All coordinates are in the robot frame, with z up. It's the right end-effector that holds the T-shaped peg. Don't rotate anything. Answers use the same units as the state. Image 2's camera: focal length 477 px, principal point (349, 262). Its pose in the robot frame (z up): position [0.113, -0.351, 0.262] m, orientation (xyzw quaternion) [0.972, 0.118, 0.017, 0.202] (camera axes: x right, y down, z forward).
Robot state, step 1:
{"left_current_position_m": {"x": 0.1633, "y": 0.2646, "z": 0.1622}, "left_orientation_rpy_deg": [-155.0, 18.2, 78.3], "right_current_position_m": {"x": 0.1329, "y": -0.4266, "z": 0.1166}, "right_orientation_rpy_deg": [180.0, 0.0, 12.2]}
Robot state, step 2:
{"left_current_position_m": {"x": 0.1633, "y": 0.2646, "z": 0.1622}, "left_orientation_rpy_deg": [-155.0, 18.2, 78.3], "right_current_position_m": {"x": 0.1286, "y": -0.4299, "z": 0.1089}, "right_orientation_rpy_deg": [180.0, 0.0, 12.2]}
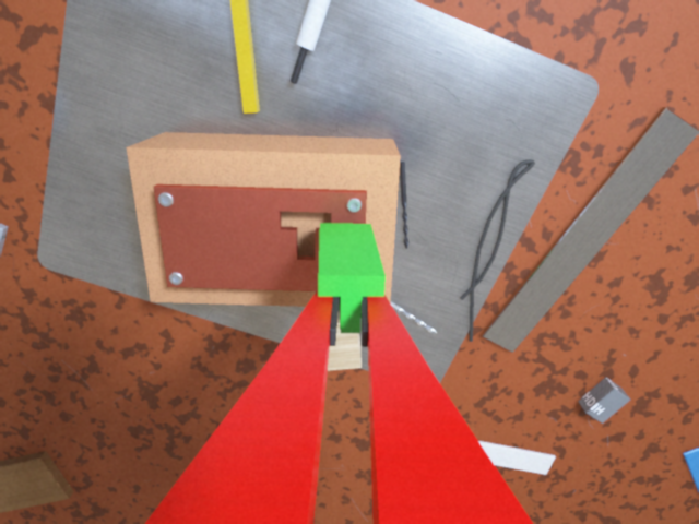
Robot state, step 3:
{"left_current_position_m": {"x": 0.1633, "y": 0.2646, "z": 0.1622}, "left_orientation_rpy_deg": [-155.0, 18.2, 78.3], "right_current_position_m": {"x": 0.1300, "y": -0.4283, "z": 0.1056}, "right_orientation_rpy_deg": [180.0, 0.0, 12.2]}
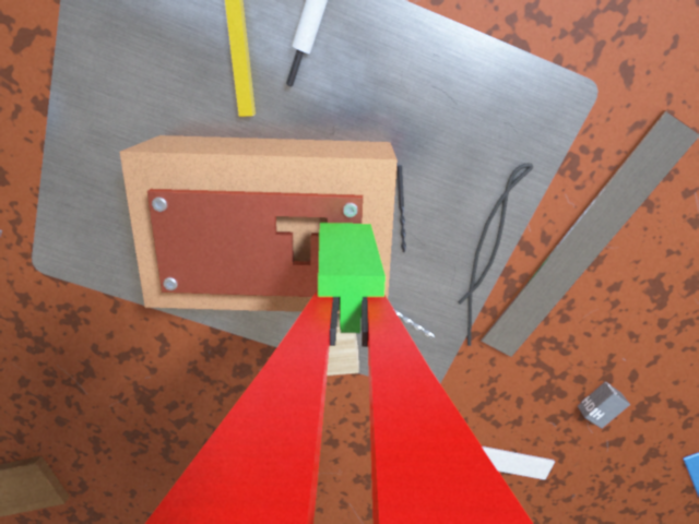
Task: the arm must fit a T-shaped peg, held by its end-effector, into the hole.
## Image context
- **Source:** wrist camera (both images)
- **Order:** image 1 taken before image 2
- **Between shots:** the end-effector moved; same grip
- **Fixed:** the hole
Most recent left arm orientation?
[-155.0, 18.2, 78.3]
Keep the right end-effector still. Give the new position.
{"x": 0.1300, "y": -0.4283, "z": 0.1056}
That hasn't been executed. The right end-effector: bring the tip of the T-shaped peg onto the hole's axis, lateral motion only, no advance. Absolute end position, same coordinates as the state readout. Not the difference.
{"x": 0.1104, "y": -0.4327, "z": 0.1056}
